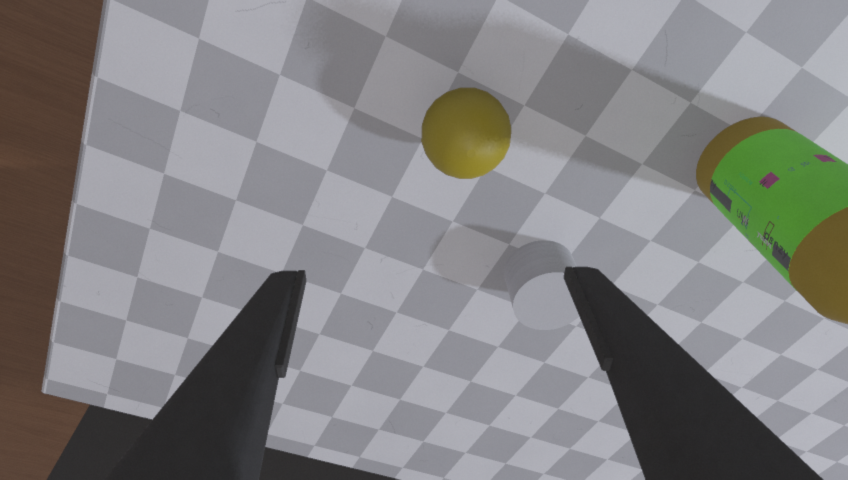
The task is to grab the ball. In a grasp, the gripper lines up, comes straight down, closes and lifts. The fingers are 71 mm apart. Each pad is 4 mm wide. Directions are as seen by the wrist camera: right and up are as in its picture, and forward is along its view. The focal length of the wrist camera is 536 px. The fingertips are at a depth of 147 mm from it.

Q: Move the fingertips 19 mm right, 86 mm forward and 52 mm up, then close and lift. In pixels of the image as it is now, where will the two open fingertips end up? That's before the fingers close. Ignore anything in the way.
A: (394, 141) and (556, 140)

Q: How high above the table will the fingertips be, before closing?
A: 19 mm

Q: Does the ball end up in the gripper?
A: Yes

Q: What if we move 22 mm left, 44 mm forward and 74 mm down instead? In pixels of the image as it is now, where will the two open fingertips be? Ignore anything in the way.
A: (272, 475) and (471, 469)

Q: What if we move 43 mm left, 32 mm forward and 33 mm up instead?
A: (198, 168) and (412, 167)

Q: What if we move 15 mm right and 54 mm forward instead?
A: (377, 265) and (565, 263)

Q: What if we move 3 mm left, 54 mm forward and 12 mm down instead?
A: (329, 296) and (517, 294)
